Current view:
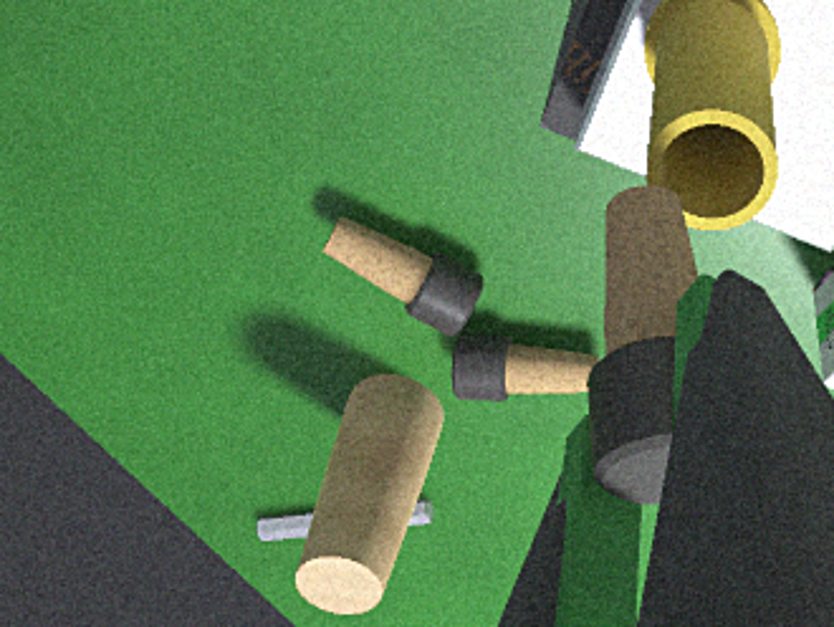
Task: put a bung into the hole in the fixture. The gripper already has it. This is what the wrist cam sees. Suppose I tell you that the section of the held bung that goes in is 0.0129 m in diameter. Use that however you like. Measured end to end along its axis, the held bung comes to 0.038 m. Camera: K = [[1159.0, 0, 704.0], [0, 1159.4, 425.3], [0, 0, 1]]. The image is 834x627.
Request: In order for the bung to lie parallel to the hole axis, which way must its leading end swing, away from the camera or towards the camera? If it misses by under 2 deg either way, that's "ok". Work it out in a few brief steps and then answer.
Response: If it were straight, the bung would be seen about 30° from end-on
It's seen about 53° from end-on
Its rear end leans 53 - 30 = 23° away from the camera, so its leading end points towards the camera
Answer: away
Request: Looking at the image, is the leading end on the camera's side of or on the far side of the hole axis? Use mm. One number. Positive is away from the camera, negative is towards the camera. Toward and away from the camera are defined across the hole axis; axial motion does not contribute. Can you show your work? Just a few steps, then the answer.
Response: Leading end at (643, 209), hole at (712, 172)
Gap along the axis ≈ 5.0 mm
Pushed straight in, it lands at (645, 190)
Its miss has a component of 21.7 px away from the camera
Scale that way ≈ 6.83 px/mm
Offset = 21.7 / 6.83 = 3.2 mm
Answer: 3.2
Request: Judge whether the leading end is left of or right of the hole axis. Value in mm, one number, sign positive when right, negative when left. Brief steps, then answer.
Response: Leading end at (643, 209), hole at (712, 172)
Gap along the axis ≈ 5.0 mm
Pushed straight in, it lands at (645, 190)
Its miss has a component of 65.3 px left
Scale that way ≈ 7.62 px/mm
Offset = 65.3 / 7.62 = 8.6 mm
Answer: -8.6
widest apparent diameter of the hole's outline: 105 px
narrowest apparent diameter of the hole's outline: 94 px
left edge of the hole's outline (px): (659, 169)
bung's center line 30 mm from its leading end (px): (666, 415)
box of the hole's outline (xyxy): [659, 123, 764, 218]
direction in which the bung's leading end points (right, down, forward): [-0.11, -0.89, 0.45]
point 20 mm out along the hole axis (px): (711, 255)
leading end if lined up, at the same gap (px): (711, 191)
